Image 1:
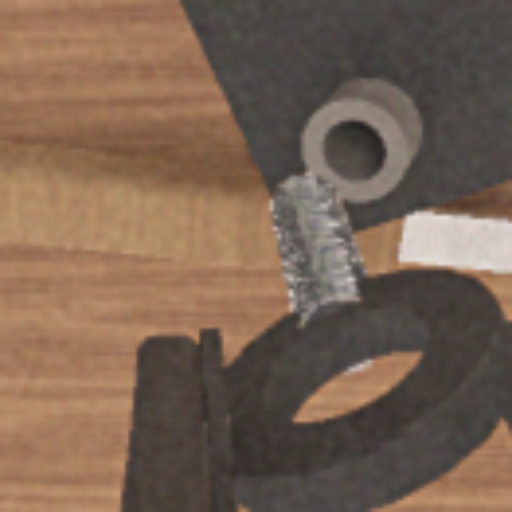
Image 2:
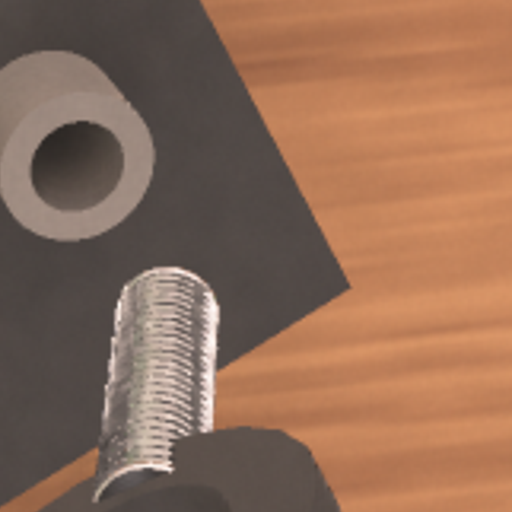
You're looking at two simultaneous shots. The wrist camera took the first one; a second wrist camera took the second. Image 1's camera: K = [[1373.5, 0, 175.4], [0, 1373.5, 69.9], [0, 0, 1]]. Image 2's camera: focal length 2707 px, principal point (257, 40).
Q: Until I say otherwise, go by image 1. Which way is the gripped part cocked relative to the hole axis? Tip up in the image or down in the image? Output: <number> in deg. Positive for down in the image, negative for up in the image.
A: -0.4
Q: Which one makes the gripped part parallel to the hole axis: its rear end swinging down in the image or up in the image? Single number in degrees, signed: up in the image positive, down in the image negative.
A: 0.4
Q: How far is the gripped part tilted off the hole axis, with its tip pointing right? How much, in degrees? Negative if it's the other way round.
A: -20.4
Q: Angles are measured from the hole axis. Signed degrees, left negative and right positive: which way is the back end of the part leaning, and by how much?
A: +20.4°
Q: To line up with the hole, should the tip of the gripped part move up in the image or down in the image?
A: down
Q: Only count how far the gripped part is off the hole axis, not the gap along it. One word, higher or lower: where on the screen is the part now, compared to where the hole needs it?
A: higher
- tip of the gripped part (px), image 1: (305, 206)
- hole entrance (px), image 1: (354, 150)
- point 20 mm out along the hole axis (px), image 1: (316, 204)
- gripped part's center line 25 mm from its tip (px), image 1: (334, 306)
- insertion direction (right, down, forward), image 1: [0.33, -0.25, 0.91]
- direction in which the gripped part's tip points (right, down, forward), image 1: [-0.01, -0.28, 0.96]
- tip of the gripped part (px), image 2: (168, 311)
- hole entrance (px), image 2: (77, 166)
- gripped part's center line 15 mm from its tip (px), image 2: (159, 403)
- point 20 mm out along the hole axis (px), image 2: (149, 263)
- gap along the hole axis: 25.1 mm
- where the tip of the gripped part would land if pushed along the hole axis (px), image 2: (76, 185)
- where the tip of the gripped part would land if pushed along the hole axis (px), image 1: (355, 138)
